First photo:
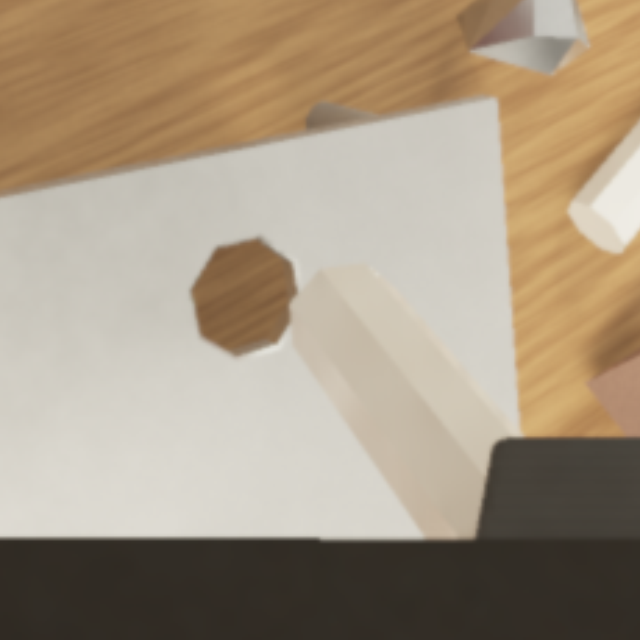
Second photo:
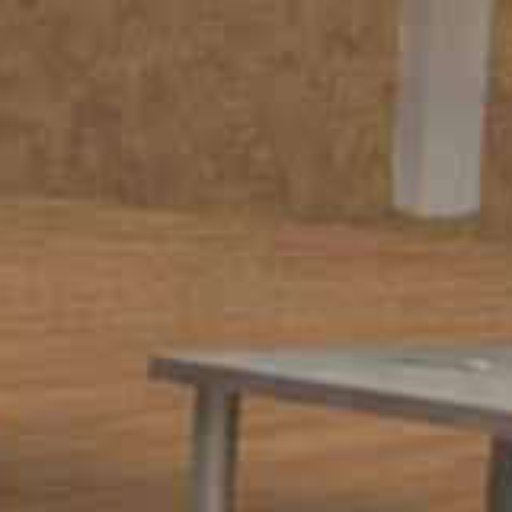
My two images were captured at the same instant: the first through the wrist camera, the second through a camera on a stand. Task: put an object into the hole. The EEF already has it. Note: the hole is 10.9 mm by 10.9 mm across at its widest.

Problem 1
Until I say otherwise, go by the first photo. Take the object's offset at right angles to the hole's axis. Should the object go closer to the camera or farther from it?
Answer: Farther
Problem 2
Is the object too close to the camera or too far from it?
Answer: Too close
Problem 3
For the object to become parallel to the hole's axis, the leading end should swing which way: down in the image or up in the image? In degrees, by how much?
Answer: 15 deg down
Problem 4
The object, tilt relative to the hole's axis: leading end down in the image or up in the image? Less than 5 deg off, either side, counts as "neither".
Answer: up
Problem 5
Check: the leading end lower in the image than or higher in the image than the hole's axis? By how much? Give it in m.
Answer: 0.002 m higher
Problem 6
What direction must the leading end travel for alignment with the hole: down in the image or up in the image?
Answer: down
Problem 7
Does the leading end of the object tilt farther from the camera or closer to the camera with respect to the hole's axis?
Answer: farther
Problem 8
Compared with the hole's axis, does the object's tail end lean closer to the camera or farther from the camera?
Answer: closer
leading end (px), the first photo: [344, 316]
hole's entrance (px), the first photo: [249, 299]
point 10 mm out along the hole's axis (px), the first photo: [303, 324]
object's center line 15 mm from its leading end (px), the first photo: [409, 400]
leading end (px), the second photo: [434, 202]
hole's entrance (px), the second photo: [441, 363]
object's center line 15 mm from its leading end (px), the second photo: [442, 71]
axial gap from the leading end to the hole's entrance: 0.018 m
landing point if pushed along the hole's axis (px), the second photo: [421, 360]
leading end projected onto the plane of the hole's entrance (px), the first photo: [243, 271]
